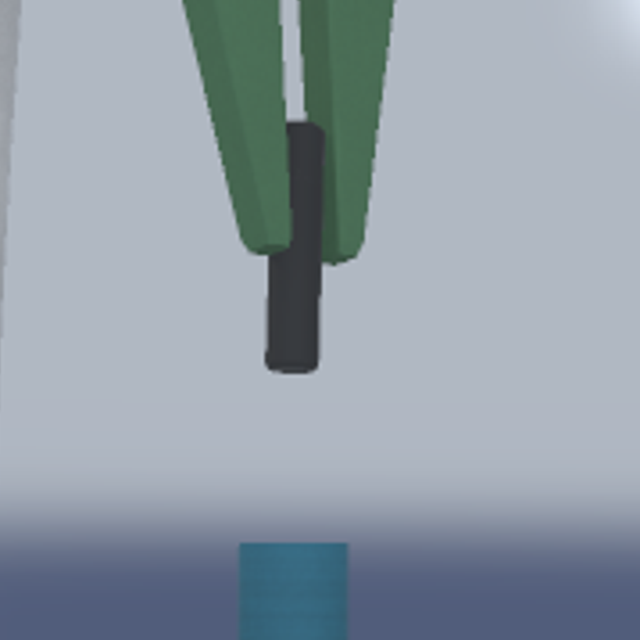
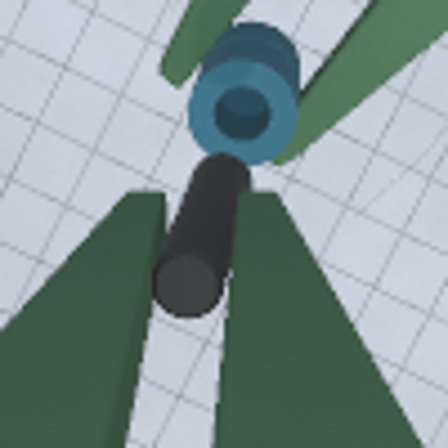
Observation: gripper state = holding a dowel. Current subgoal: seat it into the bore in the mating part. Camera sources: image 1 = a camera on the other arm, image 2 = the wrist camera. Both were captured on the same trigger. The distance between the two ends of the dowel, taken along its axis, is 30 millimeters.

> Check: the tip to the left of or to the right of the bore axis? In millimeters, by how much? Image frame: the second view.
Left, 0.5 mm
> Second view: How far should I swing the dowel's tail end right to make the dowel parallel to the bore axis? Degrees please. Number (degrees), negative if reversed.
2
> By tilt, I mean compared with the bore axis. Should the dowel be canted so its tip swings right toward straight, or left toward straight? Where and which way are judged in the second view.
Left
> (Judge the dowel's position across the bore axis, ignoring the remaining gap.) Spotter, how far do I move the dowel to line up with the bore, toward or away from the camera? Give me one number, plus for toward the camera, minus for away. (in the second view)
+2.1 mm
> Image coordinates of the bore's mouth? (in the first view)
(293, 542)
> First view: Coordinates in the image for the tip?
(291, 370)
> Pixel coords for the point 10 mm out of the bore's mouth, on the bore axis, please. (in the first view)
(294, 456)
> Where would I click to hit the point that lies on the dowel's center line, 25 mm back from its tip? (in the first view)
(297, 166)
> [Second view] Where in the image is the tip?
(222, 181)
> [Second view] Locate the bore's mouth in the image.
(242, 114)
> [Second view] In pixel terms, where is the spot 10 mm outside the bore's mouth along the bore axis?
(237, 136)
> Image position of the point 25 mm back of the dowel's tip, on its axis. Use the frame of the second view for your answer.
(193, 266)
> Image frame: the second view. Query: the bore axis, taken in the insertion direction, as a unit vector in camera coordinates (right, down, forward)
[0.01, -0.13, 0.99]
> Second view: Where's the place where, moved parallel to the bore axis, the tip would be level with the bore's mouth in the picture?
(234, 130)
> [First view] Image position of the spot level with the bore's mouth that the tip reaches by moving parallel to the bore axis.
(290, 542)
